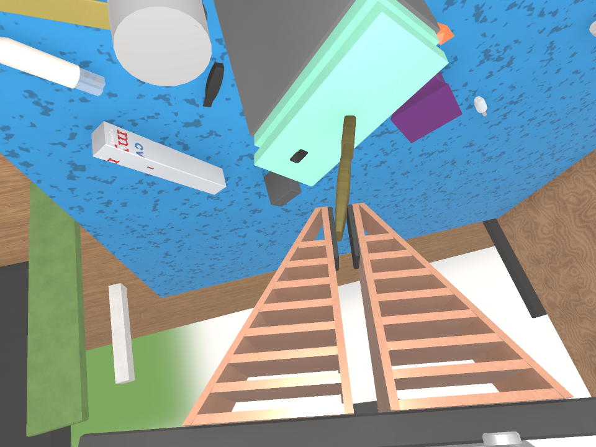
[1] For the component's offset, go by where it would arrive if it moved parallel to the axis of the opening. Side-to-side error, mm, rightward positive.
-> 19.4 mm
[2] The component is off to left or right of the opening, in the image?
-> Right
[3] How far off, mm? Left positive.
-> -19.4 mm
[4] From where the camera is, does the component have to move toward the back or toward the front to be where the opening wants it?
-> back
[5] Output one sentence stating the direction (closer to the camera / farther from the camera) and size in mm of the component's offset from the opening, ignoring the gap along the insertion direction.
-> The component is 13.2 mm closer to the camera.
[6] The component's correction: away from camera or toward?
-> Away from the camera.
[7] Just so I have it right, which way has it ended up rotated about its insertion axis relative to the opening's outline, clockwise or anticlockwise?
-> Anticlockwise
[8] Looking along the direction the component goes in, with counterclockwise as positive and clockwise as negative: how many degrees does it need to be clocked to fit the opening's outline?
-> -40°
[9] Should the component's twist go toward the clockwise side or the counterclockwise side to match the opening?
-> clockwise
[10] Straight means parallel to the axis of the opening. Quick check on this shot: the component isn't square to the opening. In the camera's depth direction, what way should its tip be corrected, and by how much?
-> Toward the camera, 7°
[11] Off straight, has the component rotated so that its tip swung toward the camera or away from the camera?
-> Away from the camera
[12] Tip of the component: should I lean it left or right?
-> Left.
